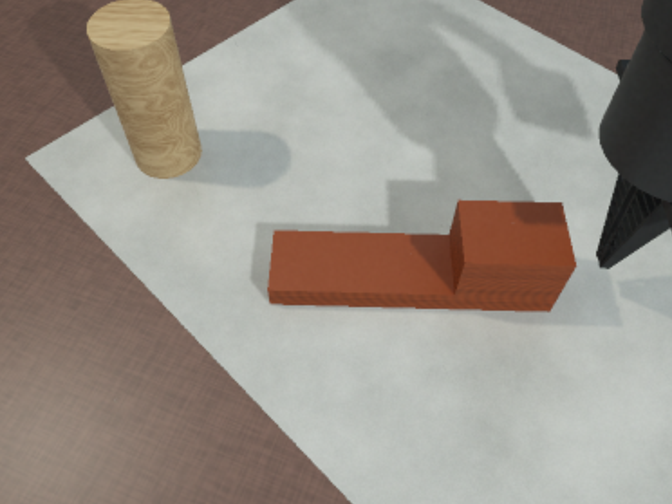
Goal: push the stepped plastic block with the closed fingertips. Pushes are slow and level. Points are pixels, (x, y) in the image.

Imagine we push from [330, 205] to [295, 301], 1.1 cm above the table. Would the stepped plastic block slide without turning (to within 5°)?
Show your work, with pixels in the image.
In the image, it goes mostly down.
The center of mass is at [449, 261]. Projected to the push's height, it's at [447, 268].
The push's line passes left of the center of mass.
Pushing down, left of the center of mass, turns it counterclockwise.
Answer: No
